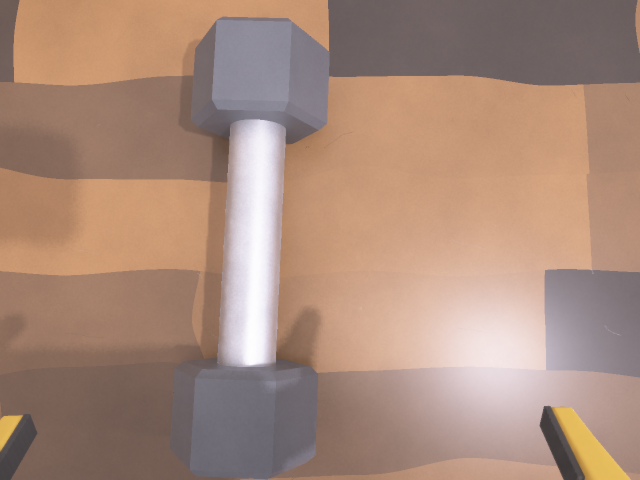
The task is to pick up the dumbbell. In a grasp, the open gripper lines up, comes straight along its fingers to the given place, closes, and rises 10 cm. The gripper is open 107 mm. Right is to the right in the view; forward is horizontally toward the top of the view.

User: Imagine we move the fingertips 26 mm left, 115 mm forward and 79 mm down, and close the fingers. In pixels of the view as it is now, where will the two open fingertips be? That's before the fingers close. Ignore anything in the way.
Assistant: [95, 63] and [377, 55]

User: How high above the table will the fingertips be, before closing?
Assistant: 58 mm

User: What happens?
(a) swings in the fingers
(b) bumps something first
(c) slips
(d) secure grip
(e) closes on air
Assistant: e

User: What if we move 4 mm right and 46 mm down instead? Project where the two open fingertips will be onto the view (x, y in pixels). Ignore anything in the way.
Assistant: [130, 388] and [494, 382]

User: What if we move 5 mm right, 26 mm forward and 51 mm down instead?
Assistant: [144, 299] and [492, 292]

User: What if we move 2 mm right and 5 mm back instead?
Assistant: [44, 448] and [554, 440]

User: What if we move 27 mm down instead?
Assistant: [89, 400] and [501, 393]

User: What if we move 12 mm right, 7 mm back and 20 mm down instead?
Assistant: [123, 432] and [560, 426]

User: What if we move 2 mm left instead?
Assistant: [23, 425] and [529, 417]
